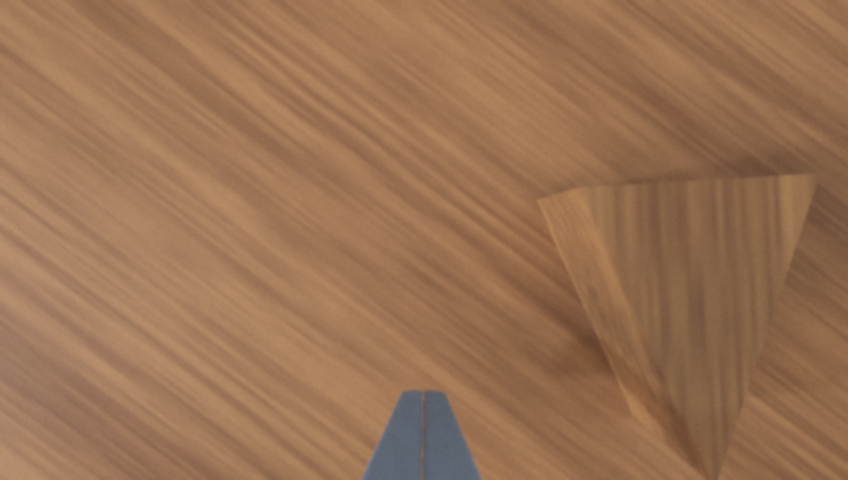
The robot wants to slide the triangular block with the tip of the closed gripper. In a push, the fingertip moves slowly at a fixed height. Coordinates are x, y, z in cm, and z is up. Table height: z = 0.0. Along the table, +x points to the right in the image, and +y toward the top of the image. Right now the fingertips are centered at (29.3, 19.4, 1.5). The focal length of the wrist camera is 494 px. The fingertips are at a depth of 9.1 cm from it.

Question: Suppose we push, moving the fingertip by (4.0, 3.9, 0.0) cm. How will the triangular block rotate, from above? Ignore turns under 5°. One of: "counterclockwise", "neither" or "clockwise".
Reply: clockwise
